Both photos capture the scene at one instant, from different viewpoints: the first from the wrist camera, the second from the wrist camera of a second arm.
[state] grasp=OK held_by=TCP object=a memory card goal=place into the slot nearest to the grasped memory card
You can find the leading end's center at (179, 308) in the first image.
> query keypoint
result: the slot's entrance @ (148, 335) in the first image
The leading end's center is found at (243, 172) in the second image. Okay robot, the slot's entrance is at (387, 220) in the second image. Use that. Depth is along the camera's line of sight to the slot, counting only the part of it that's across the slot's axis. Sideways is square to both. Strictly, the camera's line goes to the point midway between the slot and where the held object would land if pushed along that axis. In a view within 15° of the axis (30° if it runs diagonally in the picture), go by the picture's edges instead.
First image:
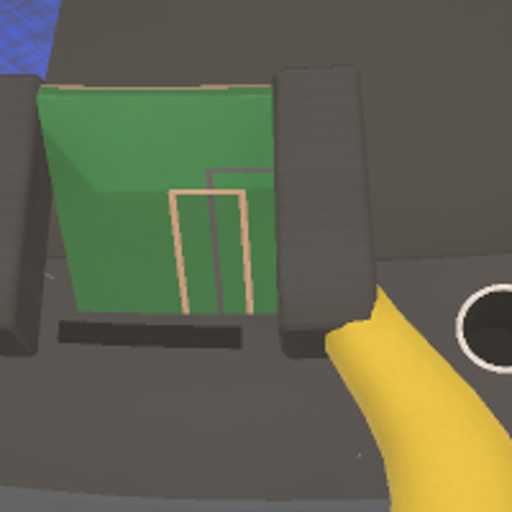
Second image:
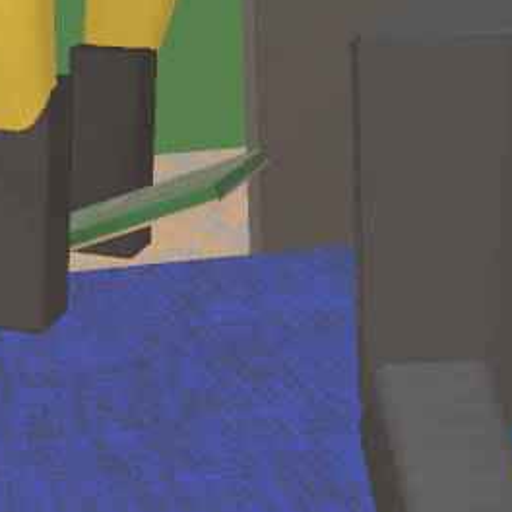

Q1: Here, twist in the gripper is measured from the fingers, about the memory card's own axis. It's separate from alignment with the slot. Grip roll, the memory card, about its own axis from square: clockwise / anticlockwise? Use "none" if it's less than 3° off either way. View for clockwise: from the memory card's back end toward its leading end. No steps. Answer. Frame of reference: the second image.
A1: none

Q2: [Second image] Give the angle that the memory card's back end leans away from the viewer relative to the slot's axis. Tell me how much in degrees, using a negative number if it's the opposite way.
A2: 6

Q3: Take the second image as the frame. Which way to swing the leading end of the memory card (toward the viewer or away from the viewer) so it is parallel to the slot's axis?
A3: Away

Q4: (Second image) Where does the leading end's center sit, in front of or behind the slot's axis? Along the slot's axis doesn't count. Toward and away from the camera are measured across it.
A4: Behind

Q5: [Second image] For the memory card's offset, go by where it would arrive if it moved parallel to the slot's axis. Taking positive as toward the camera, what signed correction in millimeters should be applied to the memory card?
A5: +5.7 mm

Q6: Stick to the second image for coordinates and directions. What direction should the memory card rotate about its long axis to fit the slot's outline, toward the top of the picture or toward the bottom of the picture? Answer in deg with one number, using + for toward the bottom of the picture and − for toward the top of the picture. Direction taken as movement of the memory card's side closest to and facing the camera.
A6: 2

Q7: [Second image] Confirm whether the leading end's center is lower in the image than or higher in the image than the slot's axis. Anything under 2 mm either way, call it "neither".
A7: Higher

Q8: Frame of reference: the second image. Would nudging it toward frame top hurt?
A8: Yes

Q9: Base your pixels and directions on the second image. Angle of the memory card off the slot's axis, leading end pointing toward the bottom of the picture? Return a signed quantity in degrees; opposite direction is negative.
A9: -19

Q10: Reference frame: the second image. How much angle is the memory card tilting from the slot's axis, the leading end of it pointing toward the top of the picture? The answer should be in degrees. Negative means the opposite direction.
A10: 19
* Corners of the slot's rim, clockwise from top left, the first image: (59, 320), (242, 326), (241, 348), (56, 342)
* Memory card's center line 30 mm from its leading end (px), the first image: (154, 107)
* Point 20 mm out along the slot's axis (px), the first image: (123, 275)
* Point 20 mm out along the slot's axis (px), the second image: (213, 212)
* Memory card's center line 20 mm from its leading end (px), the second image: (100, 220)
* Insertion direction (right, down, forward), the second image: [0.93, 0.00, -0.36]
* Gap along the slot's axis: 17.9 mm
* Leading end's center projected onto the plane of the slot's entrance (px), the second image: (394, 177)
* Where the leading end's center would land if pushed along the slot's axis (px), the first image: (196, 359)
